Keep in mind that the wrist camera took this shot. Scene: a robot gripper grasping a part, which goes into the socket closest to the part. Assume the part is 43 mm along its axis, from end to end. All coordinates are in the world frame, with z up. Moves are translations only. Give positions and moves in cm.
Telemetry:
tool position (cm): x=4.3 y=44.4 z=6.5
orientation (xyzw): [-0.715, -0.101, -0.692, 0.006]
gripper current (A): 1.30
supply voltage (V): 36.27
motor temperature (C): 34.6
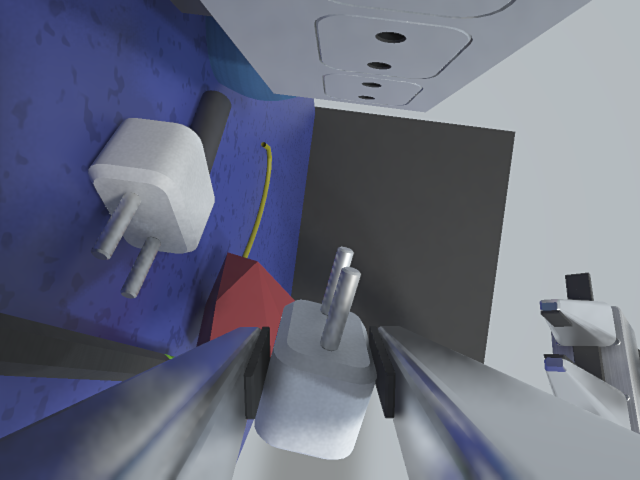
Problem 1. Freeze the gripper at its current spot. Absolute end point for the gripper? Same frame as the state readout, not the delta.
x=4.3 y=44.4 z=6.5
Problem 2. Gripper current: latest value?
1.30 A
